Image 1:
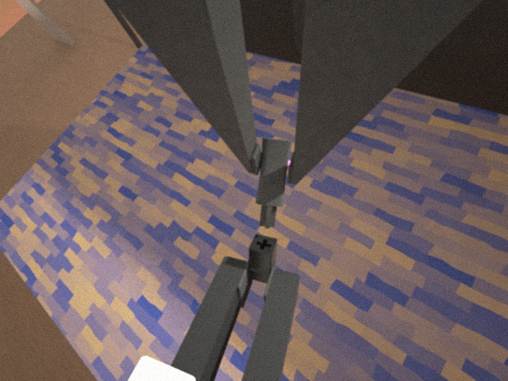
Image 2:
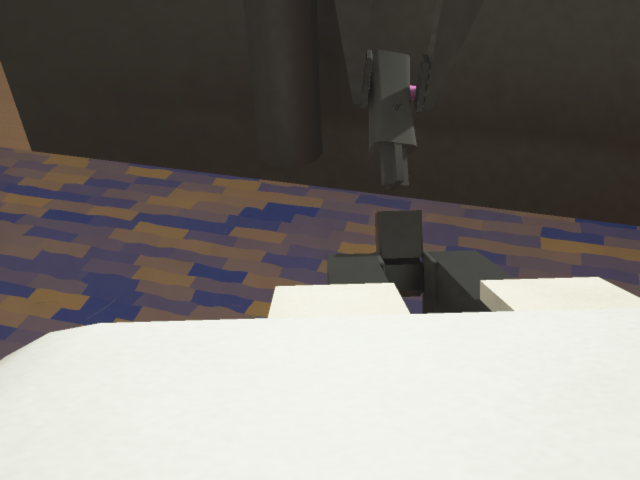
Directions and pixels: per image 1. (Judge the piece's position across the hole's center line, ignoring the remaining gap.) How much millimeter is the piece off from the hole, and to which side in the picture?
1.5 mm to the right

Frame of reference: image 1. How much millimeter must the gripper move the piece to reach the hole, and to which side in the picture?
1.5 mm to the left

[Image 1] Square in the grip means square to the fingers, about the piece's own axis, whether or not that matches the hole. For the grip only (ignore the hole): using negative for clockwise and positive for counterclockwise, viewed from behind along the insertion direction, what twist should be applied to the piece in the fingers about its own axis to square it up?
-16°

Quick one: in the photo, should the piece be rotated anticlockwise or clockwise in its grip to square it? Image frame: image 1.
It should be rotated clockwise in its grip.

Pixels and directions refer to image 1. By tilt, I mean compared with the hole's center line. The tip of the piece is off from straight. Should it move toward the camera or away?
away

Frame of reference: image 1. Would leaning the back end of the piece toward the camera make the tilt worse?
No

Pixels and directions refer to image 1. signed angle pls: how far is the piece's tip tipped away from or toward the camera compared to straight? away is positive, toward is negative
-17°

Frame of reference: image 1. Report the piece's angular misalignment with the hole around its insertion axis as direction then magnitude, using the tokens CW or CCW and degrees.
CCW 18

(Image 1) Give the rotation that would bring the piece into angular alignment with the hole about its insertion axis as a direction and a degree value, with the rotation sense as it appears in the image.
clockwise 18 deg

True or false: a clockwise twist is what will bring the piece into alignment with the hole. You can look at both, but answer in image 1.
True

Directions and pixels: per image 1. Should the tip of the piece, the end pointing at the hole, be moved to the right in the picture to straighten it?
Yes

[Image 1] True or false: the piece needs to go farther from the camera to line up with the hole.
False

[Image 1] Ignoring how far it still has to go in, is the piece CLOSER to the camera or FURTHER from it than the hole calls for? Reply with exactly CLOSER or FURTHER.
FURTHER

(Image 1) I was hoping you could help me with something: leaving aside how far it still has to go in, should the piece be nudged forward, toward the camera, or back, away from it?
forward
